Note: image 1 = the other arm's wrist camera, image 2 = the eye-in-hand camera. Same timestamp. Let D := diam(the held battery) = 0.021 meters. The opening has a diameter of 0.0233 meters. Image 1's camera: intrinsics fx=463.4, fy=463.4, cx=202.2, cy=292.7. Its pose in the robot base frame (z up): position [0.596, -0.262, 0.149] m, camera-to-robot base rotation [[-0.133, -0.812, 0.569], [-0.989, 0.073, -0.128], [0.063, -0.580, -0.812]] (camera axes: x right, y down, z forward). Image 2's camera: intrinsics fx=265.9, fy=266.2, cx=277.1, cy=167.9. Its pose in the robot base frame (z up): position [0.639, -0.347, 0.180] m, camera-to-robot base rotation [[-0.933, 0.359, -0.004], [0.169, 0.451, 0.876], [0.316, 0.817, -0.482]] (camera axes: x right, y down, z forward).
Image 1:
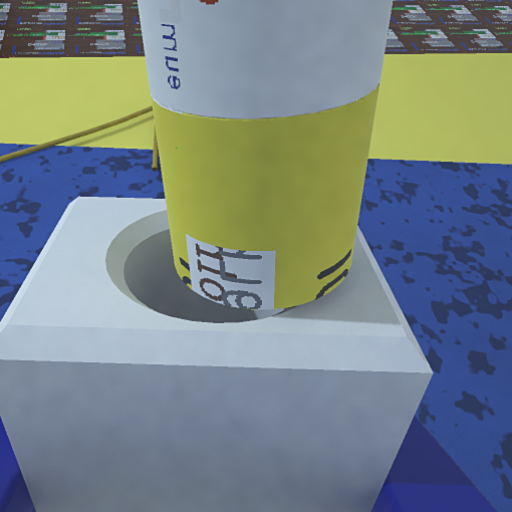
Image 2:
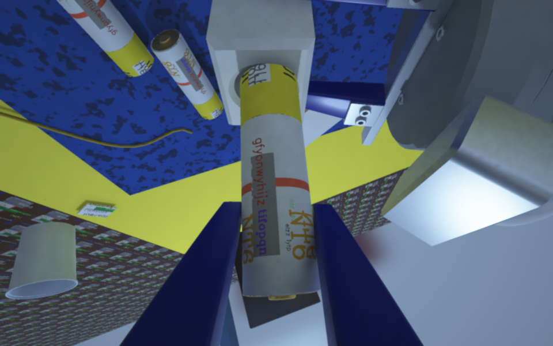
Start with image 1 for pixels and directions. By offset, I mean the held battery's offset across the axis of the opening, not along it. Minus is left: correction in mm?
-5.6 mm
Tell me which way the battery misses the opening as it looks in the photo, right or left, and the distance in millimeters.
Right, 5.6 millimeters
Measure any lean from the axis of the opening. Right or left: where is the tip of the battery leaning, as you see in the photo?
right
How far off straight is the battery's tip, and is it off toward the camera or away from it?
3.4°, away from the camera
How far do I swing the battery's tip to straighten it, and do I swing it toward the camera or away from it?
3.4°, toward the camera
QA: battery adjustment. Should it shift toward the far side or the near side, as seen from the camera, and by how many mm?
Far side, 1.5 mm
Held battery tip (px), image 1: (260, 254)
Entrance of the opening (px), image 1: (215, 252)
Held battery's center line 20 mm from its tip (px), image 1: (261, 78)
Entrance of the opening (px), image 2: (264, 92)
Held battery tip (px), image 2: (268, 83)
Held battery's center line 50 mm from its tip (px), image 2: (277, 219)
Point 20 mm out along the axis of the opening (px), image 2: (263, 134)
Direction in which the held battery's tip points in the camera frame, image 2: [-0.06, -0.93, 0.37]
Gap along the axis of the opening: 0.12 cm
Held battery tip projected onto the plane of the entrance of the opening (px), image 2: (268, 81)
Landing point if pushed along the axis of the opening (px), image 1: (260, 262)
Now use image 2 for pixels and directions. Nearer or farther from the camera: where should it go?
farther
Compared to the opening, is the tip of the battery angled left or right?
Left.
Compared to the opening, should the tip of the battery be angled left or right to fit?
Right.
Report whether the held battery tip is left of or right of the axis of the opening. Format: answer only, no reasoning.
Right
